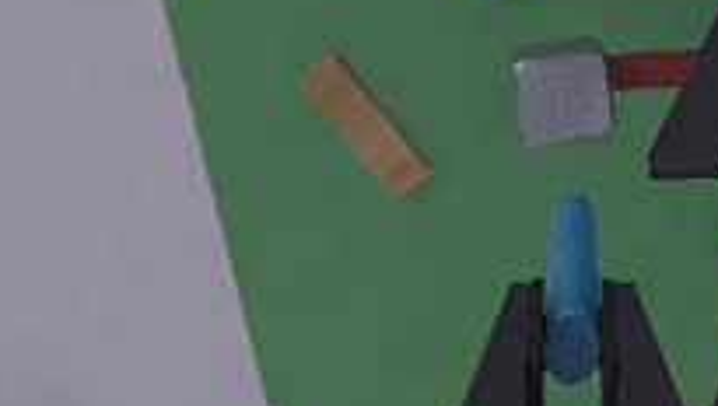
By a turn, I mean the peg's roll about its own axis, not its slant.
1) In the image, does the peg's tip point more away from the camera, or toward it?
away
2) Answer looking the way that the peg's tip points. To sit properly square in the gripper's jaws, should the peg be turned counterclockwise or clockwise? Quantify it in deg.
counterclockwise, 5 deg
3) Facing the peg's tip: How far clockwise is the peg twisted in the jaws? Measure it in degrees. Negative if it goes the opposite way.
-5
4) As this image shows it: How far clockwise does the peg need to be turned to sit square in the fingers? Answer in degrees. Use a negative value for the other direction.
-5
